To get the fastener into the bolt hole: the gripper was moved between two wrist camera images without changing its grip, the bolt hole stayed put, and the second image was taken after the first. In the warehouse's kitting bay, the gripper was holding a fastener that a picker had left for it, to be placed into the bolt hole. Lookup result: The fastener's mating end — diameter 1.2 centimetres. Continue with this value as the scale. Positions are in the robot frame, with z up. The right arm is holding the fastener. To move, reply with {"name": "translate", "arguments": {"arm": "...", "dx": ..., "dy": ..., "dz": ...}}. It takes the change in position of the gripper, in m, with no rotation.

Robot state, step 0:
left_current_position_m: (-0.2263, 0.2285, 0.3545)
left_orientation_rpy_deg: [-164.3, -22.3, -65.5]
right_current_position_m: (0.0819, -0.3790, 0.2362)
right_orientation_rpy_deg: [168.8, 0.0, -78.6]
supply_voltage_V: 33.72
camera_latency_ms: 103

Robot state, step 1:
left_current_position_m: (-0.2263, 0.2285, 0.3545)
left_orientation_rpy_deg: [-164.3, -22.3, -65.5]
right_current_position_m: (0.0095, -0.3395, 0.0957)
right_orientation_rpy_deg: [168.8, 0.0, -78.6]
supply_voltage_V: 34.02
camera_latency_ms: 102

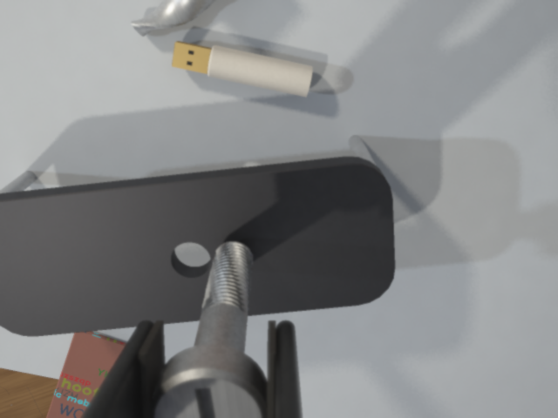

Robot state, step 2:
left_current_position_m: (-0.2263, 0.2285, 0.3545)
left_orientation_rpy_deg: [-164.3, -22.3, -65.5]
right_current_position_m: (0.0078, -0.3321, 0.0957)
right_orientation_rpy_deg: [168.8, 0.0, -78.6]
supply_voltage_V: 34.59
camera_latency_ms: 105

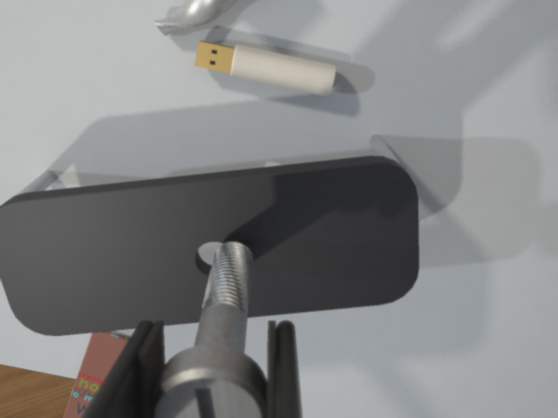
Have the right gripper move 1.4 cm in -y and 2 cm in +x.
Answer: {"name": "translate", "arguments": {"arm": "right", "dx": 0.0200, "dy": -0.0140, "dz": 0.0000}}
